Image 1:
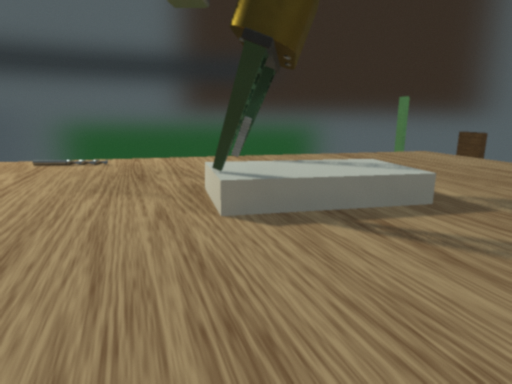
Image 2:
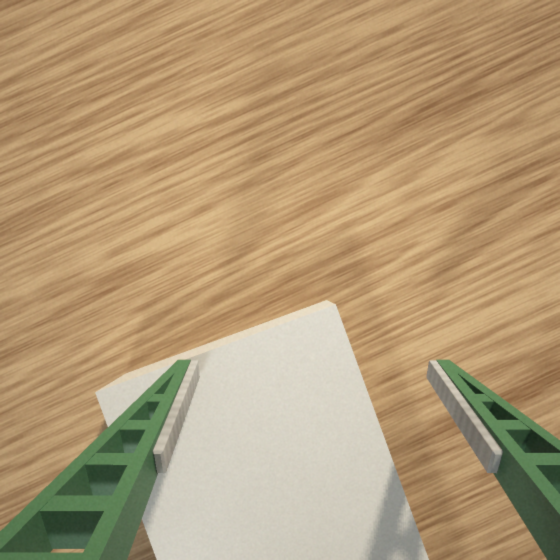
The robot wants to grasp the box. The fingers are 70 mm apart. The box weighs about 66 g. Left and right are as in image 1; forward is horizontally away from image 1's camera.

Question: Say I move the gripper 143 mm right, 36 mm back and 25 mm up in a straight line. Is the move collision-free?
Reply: Yes
